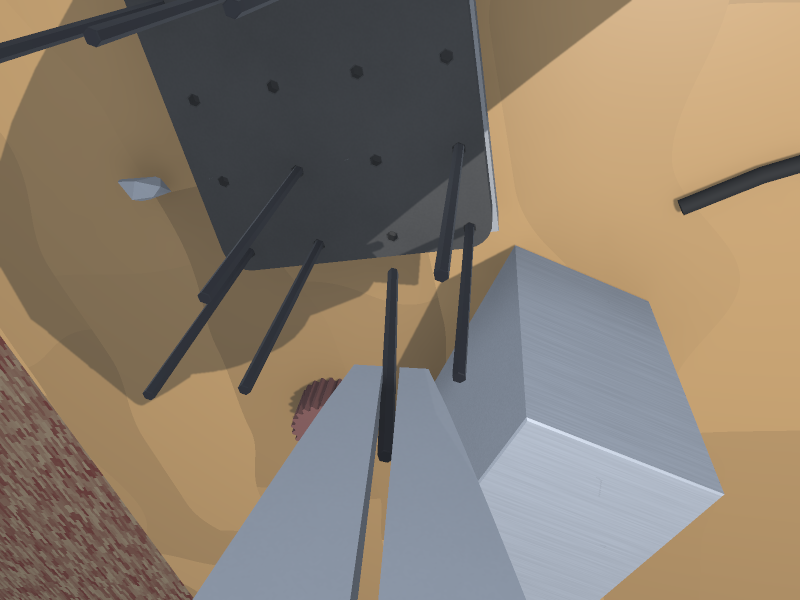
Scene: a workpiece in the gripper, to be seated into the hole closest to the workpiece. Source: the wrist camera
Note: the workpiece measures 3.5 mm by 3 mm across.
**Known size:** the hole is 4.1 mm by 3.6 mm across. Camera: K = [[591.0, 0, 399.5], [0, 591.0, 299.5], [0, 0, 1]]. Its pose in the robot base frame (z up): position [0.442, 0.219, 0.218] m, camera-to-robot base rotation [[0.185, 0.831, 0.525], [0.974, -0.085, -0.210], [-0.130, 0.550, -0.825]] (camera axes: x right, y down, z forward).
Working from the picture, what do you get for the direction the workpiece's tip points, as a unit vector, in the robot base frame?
[0.07, -0.14, -0.99]
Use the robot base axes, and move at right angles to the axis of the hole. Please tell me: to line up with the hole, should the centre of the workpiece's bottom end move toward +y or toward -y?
-y
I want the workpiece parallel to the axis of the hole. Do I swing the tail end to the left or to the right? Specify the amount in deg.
5 degrees left
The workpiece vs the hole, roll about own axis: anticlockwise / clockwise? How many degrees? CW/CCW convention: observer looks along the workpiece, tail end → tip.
Hard to tell from this view: somewhere between 8 degrees clockwise and 20 degrees anticlockwise. I'd look again from closer, or from another side.
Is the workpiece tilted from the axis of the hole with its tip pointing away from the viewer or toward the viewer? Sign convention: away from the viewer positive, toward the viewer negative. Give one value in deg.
7
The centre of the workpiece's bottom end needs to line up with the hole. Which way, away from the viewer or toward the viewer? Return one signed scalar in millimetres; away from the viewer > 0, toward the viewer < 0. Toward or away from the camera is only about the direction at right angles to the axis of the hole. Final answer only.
2.1
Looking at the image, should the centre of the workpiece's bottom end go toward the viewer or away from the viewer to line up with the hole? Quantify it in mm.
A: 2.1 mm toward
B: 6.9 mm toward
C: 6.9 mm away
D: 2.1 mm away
D
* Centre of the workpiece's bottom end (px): (393, 272)
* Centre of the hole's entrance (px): (392, 236)
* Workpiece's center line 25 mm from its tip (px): (391, 310)
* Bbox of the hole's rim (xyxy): [386, 231, 397, 241]
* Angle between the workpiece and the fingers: 3 degrees
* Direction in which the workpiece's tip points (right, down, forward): [0.01, -0.48, 0.88]
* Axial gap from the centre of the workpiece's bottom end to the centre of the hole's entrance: 26.4 mm
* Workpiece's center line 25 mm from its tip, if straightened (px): (381, 316)
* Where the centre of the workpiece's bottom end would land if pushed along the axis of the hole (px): (403, 234)
